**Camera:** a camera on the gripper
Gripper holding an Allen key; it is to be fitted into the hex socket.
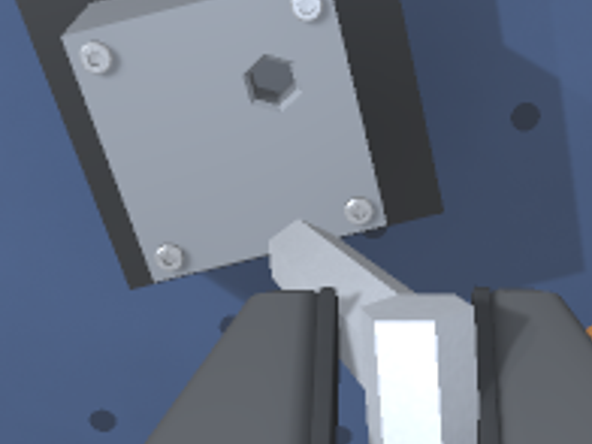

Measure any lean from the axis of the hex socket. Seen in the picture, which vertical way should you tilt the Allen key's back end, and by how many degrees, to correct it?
Down, 13°
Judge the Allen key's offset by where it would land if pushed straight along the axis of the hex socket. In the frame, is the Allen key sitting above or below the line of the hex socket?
Above
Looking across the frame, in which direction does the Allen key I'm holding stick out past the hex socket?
To the right.
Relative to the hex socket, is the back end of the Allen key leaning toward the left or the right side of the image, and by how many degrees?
Toward the right side, 10 degrees
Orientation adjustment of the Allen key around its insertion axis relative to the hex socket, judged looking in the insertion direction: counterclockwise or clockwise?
counterclockwise
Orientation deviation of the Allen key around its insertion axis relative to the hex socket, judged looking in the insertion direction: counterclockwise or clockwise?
clockwise
